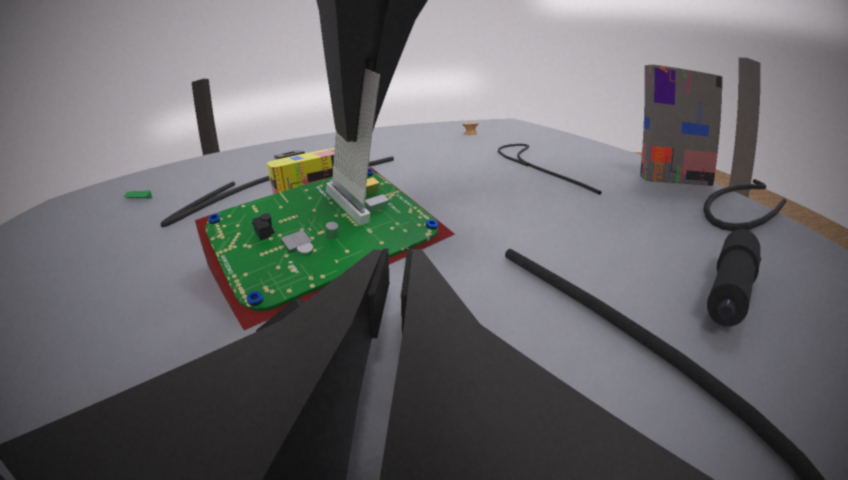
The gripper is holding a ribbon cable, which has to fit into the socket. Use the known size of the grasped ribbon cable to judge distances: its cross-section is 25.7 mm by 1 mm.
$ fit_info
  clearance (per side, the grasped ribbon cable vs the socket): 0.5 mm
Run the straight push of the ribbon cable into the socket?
Yes. It's lined up and straight, so push it straight in.
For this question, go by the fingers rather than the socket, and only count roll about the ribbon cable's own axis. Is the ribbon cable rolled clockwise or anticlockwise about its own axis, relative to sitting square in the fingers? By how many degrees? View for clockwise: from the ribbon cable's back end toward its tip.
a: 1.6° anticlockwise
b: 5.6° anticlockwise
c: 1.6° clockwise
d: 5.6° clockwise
b
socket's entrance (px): [347, 197]
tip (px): [347, 196]
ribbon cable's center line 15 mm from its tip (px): [349, 167]
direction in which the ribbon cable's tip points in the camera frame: [-0.18, 0.76, 0.63]
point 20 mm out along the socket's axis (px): [350, 157]
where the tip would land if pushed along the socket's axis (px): [347, 197]
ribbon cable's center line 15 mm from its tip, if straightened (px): [349, 167]
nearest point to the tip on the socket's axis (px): [347, 196]
